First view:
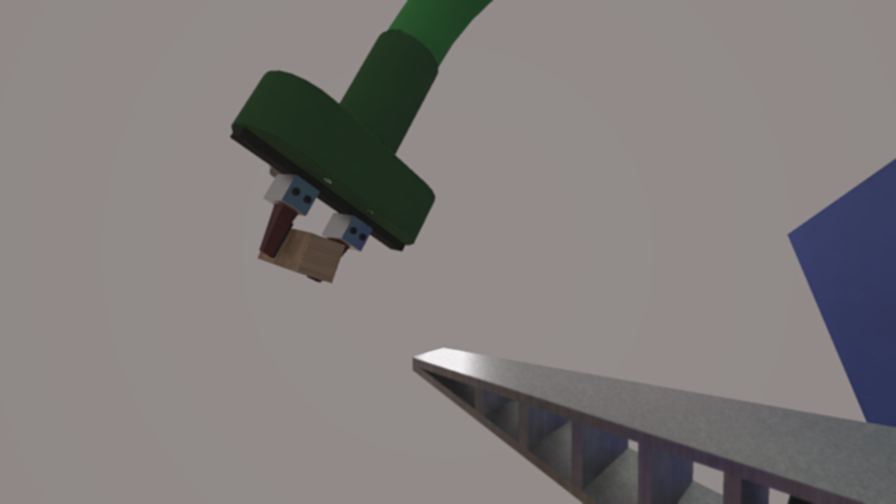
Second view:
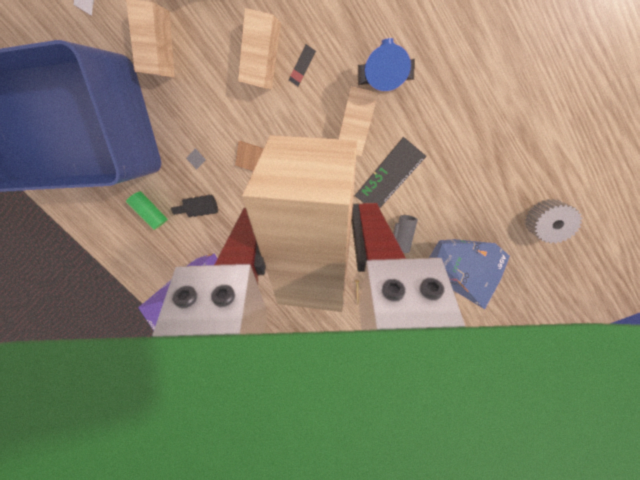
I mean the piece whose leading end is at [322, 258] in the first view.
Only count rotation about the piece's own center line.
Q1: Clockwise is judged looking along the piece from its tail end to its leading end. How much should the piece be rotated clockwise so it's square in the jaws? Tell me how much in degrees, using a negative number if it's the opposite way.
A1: -10
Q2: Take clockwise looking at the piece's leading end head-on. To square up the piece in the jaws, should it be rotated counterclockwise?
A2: No
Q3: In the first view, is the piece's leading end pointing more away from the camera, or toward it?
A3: Toward
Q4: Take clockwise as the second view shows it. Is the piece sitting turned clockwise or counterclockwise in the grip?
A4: Clockwise
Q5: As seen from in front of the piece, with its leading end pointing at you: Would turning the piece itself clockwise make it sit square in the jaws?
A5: Yes
